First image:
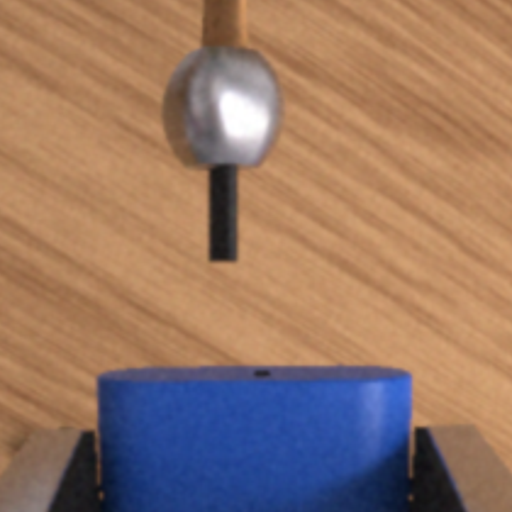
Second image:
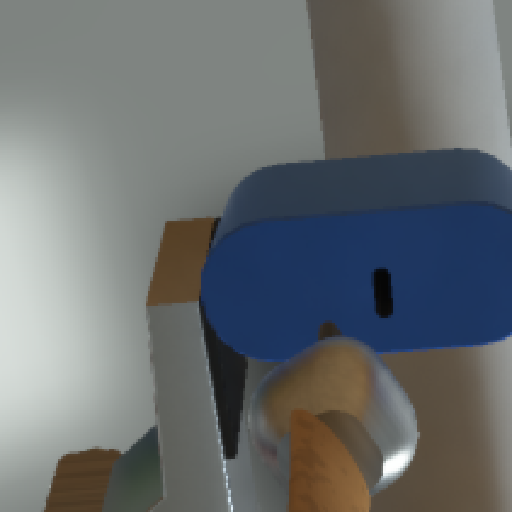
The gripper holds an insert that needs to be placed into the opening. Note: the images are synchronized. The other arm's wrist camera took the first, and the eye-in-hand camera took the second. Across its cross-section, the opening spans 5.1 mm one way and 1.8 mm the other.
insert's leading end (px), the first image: (223, 262)
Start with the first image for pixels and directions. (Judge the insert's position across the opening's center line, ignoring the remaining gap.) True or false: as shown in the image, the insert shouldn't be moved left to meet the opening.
True
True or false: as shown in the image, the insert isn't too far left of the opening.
False
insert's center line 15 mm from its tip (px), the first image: (223, 119)
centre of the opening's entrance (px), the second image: (382, 293)
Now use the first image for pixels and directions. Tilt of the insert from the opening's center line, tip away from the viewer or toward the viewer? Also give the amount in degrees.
0.0°
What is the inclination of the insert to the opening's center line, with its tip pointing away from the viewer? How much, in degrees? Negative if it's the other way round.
0.0
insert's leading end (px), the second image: (338, 343)
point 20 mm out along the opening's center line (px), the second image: (383, 378)
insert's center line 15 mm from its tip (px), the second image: (333, 417)
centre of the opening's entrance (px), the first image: (261, 373)
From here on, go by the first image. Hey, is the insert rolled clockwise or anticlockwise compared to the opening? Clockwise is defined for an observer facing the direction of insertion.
anticlockwise
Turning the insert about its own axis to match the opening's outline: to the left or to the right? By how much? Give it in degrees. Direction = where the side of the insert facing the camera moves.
27.9° left
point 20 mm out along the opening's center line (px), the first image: (260, 182)
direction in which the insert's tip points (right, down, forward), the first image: [0.00, 0.99, 0.13]
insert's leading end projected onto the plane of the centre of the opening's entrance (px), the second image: (342, 296)
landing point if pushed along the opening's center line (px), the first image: (224, 373)
